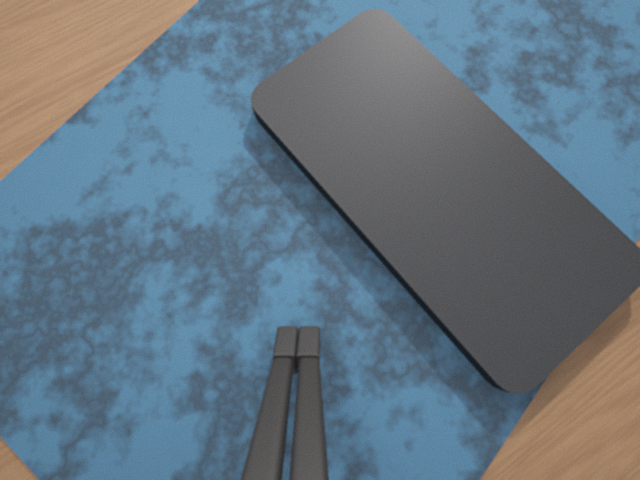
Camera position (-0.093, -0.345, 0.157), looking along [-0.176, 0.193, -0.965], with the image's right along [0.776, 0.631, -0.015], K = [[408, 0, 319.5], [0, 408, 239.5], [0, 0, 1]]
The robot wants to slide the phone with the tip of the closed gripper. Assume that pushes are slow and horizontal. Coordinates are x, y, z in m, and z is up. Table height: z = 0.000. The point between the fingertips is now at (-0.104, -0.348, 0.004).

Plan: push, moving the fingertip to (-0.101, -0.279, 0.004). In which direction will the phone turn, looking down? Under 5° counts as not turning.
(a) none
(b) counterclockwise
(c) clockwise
a
